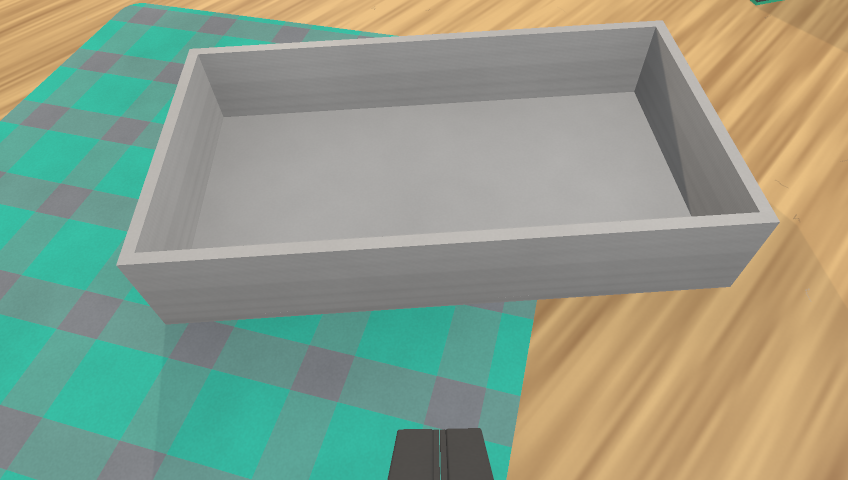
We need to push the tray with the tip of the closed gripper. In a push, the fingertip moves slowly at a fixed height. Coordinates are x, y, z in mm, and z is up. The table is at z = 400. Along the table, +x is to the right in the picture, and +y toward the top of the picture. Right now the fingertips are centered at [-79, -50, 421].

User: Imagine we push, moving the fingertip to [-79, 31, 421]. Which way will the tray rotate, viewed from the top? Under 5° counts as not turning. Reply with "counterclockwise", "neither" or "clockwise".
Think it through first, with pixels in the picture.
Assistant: The push goes from [440, 461] to [435, 203].
In the picture, it goes mostly up.
The center of mass is at [437, 170]. Projected to the push's height, it's at [437, 149].
The push's line passes through the center of mass.
Pushing up, through the center of mass, slides it with almost no turn.
Answer: neither
